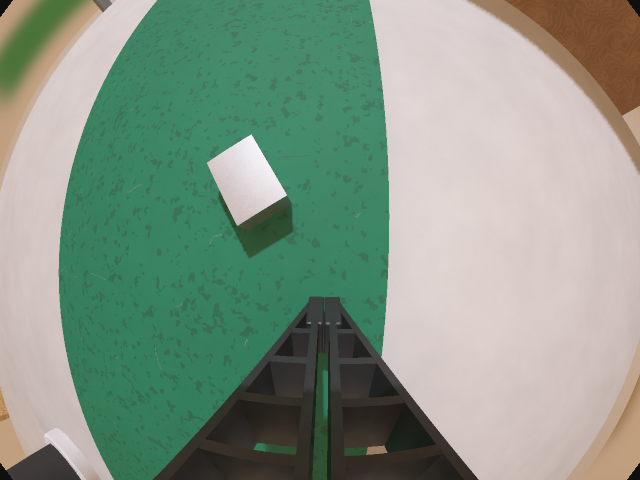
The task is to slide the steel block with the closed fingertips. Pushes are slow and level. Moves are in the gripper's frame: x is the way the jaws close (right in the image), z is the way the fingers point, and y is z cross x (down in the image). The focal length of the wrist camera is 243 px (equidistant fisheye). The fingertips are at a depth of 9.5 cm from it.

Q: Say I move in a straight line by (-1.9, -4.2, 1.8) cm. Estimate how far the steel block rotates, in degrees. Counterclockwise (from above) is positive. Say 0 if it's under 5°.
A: 17

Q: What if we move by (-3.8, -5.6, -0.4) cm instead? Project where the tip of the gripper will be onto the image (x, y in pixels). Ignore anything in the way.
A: (214, 171)

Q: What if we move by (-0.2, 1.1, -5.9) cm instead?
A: (312, 464)

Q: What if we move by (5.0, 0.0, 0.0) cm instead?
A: (438, 308)

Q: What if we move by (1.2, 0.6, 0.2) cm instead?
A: (352, 319)
